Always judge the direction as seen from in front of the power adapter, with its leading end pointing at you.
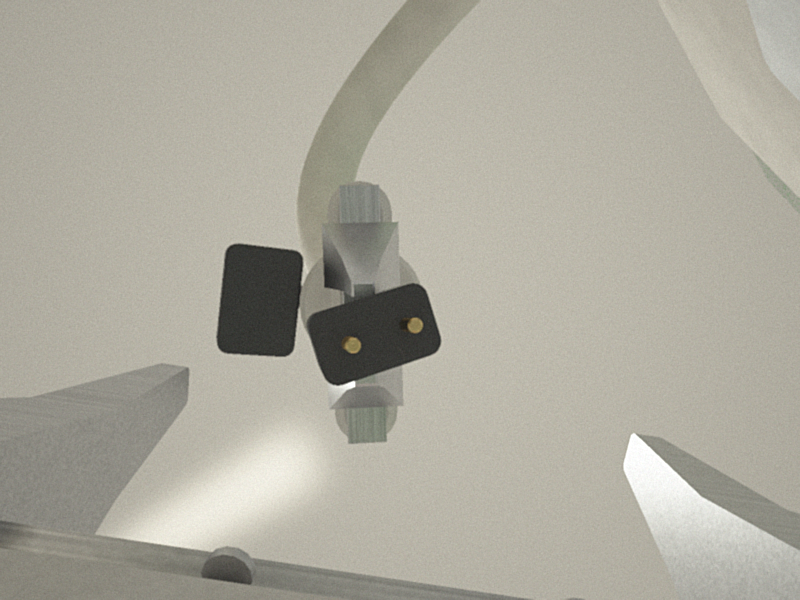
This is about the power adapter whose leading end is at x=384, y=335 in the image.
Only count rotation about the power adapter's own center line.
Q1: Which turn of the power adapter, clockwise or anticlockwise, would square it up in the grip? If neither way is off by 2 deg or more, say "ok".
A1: Clockwise
